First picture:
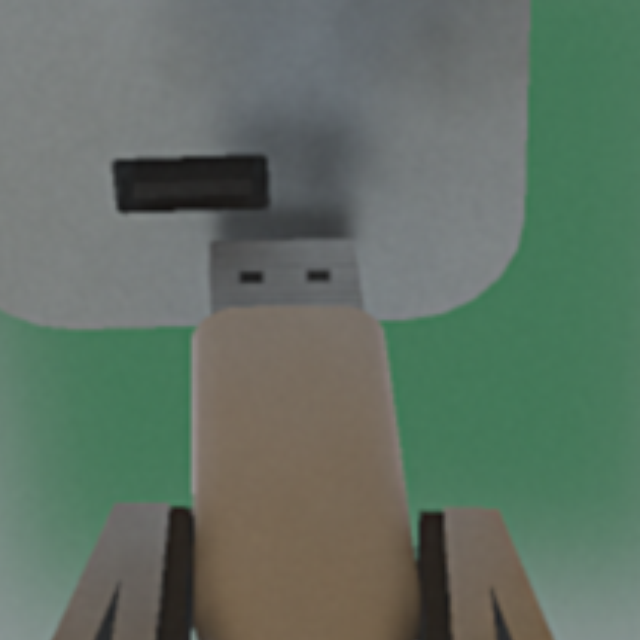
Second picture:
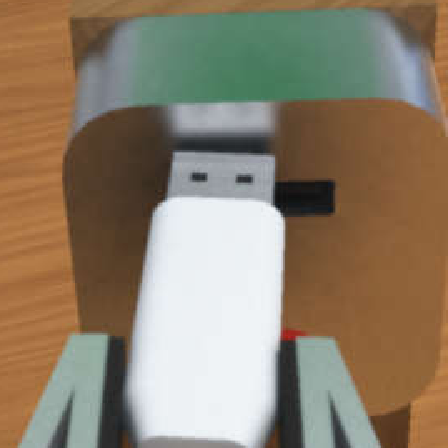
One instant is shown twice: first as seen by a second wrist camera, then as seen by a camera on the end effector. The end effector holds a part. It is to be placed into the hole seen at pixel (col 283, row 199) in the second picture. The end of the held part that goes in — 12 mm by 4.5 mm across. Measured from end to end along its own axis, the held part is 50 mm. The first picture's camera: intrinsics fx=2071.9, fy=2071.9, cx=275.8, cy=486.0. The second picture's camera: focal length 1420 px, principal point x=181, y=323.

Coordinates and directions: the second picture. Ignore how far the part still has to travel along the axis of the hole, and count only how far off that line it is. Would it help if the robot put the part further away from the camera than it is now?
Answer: Yes
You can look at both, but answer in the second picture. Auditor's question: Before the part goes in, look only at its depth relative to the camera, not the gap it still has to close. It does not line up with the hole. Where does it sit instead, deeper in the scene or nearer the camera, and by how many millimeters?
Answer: Nearer the camera, 6.3 mm
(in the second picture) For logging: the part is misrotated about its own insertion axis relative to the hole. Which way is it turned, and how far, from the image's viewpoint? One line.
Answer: clockwise 3 degrees
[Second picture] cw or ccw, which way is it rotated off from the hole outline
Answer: cw
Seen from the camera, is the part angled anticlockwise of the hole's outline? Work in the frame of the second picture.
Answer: No
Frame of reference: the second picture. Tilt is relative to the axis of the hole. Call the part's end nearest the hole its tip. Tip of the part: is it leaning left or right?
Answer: Right.
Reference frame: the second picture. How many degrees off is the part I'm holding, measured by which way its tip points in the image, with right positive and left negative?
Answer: 3°
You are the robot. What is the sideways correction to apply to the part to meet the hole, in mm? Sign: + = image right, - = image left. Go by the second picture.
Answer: +7.0 mm
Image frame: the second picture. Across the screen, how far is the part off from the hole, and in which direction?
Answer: 7.0 mm to the left
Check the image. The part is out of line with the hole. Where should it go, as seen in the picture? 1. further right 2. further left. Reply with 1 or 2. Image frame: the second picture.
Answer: 1
